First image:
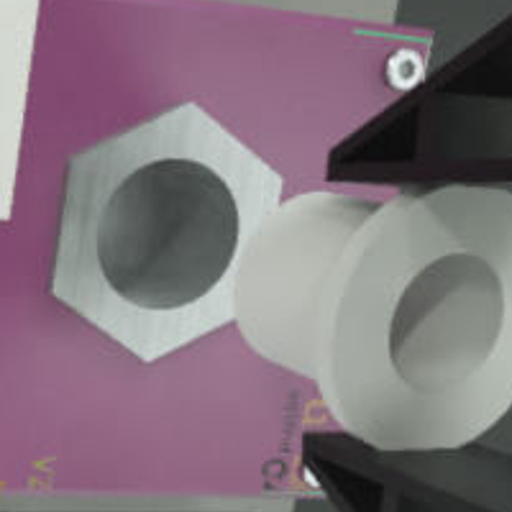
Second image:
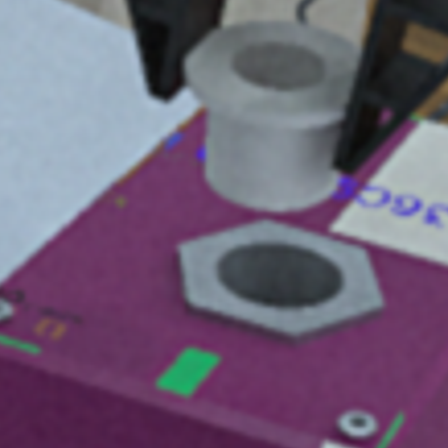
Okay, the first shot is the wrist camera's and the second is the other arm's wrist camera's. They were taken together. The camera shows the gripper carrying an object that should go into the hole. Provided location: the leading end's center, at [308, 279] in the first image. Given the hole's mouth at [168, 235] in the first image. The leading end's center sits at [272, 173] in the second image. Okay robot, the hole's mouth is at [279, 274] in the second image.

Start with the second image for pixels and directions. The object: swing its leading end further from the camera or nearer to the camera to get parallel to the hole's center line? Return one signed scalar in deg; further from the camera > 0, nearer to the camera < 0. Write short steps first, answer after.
Leading end at [272, 173]
10 mm back along its center line: [276, 109]
If it were straight, that would be at [279, 106]
The difference has a component of 3.2 px nearer to the camera
At about 3.2 px/mm, that's 3.2 / 3.2 = 1.0 mm
Its back end leans asin(1.0 / 10) = 6° that way, so its leading end points further from the camera
Answer: -6
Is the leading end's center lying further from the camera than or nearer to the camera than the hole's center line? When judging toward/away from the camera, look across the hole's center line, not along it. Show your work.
The second image: leading end at [272, 173], hole at [279, 274]
The first image: leading end at [308, 279], hole at [168, 235]
Let g be the gap along the axis, d the offset away from the second image's camera, and s the offset to the right in the second image
s ≈ -2.6 mm
In the second image it looks 13.6 mm out along the axis: 0.87 g + 0.5 d = 13.6
In the first image it looks 14.5 mm out along the axis: 0.51 g - 0.71 d - 0.48 s = 14.5
Solving: g = 18.7 mm, d = -5.3 mm
Answer: nearer
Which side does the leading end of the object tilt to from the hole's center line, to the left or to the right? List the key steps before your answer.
Leading end at [272, 173]
10 mm back along its center line: [276, 109]
If it were straight, that would be at [279, 106]
The difference has a component of 2.3 px to the left
At about 7.45 px/mm, that's 2.3 / 7.45 = 0.3 mm
Its back end leans asin(0.3 / 10) = 2° that way, so its leading end points to the right
Answer: right
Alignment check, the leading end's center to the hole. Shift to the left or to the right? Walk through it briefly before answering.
Leading end at [272, 173], hole at [279, 274]
Gap along the axis ≈ 18.7 mm
Pushed straight in, it lands at [259, 290]
Its miss has a component of 18.3 px to the left
Scale that way ≈ 6.98 px/mm
Offset = 18.3 / 6.98 = 2.6 mm
Answer: right
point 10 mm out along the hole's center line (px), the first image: [214, 252]
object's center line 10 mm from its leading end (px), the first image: [386, 304]
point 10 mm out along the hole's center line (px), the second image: [286, 213]
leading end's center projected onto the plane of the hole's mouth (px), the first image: [210, 244]
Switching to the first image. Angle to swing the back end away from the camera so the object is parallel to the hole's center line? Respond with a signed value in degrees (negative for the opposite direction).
-6
